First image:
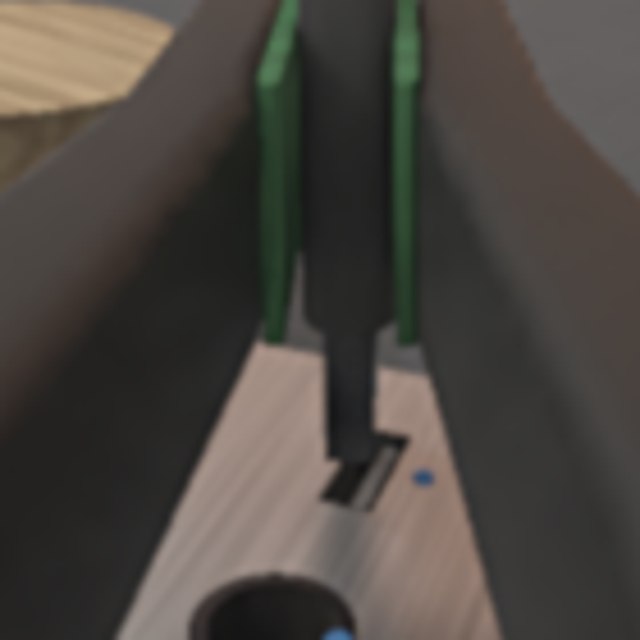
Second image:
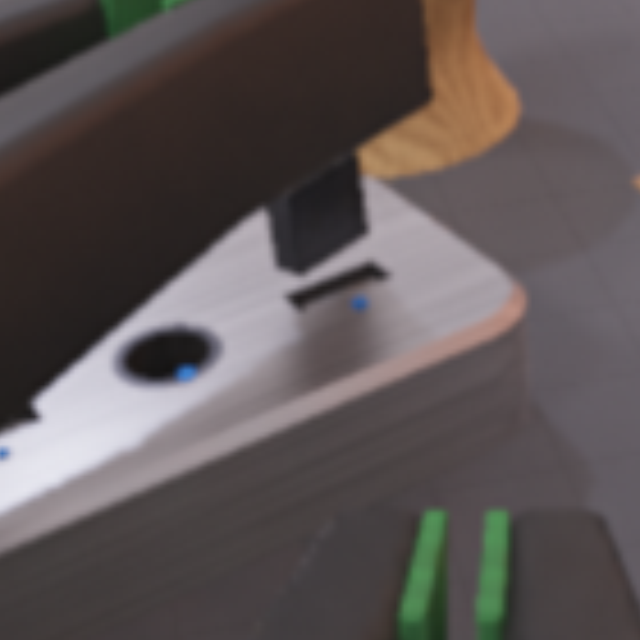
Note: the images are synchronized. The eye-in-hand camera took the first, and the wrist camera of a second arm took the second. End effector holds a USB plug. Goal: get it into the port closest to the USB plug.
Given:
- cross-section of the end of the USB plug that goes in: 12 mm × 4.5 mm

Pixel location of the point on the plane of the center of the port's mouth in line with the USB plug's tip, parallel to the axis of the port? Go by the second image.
[327, 283]

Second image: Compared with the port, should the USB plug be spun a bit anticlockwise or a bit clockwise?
clockwise

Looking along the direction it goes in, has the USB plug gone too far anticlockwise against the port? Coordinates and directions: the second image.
Yes

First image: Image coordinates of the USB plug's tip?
[352, 425]

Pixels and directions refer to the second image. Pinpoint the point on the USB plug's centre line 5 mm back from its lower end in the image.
[317, 214]

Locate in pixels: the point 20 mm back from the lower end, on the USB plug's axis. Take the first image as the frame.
[350, 215]

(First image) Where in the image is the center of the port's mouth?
[366, 467]

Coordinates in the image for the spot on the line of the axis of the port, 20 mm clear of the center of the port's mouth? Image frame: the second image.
[318, 133]

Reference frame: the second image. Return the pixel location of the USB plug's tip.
[323, 252]

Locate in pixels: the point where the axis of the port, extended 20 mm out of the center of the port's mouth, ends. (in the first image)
[375, 261]

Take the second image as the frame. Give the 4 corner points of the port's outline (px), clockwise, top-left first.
[280, 295], [372, 259], [394, 276], [301, 314]

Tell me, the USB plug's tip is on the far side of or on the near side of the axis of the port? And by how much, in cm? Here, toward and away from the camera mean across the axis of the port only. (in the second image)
0.10 cm to the far side

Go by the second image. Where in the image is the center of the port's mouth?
[337, 286]

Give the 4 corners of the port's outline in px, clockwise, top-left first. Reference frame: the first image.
[362, 425], [414, 436], [371, 513], [315, 500]

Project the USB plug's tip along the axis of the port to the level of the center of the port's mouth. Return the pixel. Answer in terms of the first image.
[350, 467]
